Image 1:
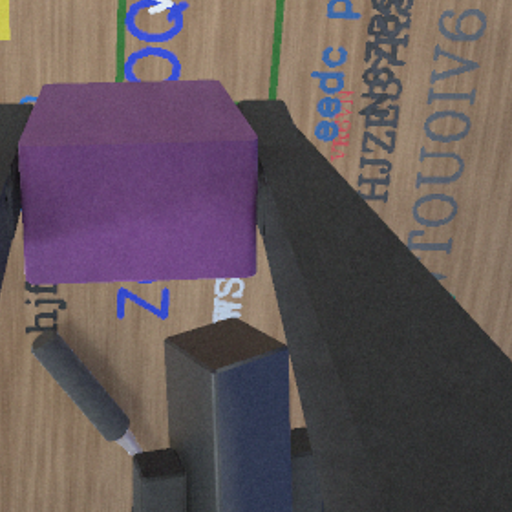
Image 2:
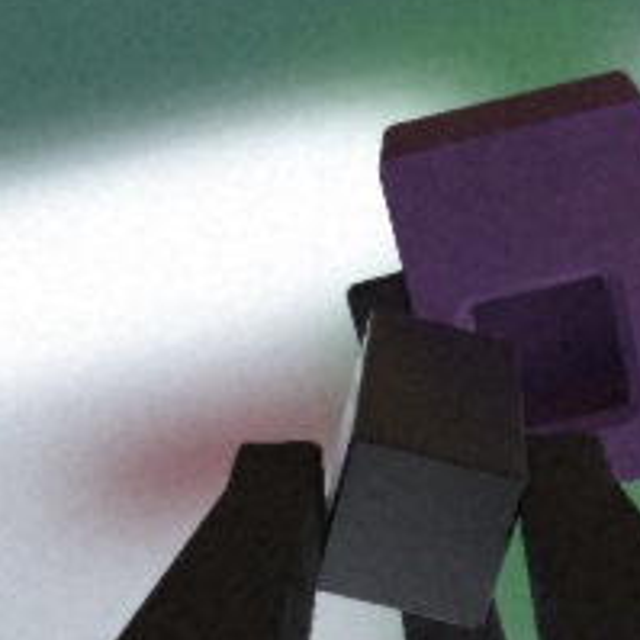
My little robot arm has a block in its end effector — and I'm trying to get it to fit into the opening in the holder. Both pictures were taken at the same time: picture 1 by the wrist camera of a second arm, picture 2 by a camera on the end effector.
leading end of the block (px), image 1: (225,341)
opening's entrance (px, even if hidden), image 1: (145,235)
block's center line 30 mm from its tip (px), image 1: (230,490)
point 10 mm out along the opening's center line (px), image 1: (146,292)
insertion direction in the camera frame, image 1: [-0.02, -0.97, -0.23]
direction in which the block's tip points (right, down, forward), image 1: [-0.05, -0.98, -0.20]
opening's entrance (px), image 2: (551,360)
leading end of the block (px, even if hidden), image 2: (427,391)
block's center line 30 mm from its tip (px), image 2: (419,513)
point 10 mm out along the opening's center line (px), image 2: (557,387)
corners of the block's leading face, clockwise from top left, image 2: (376,309), (514,345), (476,469), (343,435)
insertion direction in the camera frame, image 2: [-0.02, -0.40, 0.92]
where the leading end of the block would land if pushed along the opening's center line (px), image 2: (427,325)
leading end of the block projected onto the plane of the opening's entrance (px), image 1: (225,216)

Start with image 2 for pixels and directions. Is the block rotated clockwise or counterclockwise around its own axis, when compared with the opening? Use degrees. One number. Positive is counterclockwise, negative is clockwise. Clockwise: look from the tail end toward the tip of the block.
-29

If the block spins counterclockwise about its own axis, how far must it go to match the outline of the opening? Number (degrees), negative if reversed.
+29

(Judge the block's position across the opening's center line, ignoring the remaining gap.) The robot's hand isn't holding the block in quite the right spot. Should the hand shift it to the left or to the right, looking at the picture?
It should shift it to the right.

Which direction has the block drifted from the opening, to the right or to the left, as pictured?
It has drifted to the left.

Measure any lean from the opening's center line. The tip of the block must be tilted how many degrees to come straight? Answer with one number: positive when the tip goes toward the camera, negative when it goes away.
-2°

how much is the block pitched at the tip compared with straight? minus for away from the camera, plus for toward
+2°

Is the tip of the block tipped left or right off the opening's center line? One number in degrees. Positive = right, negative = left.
+2

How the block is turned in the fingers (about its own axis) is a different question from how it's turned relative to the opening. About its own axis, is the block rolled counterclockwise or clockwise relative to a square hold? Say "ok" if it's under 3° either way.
clockwise

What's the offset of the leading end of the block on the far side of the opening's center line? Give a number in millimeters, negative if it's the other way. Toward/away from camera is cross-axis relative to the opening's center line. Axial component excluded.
-6.5

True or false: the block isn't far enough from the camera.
True
